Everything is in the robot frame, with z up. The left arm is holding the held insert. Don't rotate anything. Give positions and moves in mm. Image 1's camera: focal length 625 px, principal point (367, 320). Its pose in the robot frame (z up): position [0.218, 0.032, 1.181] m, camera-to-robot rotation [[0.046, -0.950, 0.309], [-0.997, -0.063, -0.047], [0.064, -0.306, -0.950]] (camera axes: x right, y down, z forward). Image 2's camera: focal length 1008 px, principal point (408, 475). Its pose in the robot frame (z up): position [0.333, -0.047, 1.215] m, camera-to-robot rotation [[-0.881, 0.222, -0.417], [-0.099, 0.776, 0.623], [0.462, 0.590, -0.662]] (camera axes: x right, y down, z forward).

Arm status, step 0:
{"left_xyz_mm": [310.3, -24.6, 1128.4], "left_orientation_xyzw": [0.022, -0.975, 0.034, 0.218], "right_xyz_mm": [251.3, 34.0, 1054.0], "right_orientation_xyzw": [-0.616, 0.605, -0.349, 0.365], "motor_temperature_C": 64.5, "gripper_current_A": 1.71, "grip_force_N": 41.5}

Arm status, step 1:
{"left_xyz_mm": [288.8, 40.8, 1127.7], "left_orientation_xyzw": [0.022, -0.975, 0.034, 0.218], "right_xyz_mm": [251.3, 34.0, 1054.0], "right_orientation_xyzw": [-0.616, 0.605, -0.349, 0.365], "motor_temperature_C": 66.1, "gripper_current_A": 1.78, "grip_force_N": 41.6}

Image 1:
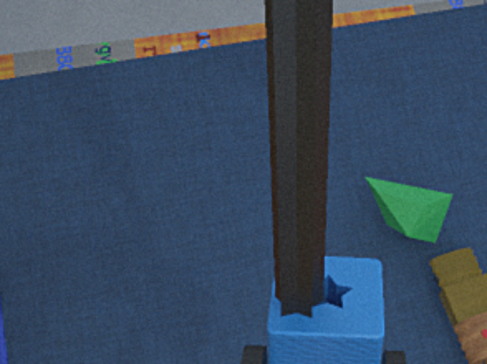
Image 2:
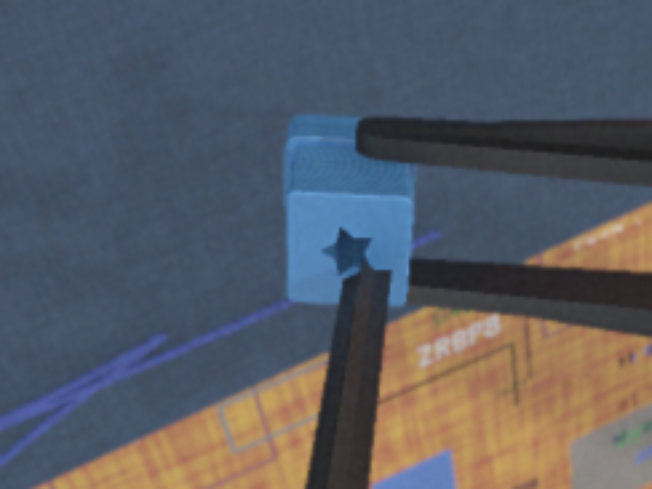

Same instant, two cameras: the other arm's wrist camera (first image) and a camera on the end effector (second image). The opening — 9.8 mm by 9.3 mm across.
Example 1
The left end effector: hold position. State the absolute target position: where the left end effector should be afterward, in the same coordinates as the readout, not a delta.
[288.8, 40.8, 1127.7]
